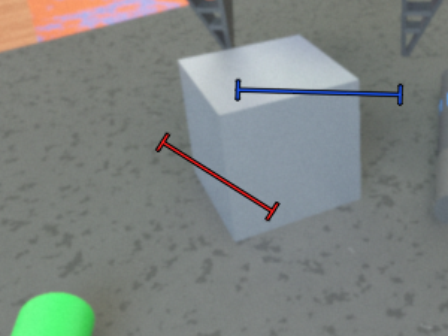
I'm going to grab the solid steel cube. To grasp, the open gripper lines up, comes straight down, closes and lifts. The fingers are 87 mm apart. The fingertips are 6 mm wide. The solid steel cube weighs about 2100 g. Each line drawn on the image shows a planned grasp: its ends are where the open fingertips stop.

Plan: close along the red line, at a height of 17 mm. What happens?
It slips out of the fingers as they lift.
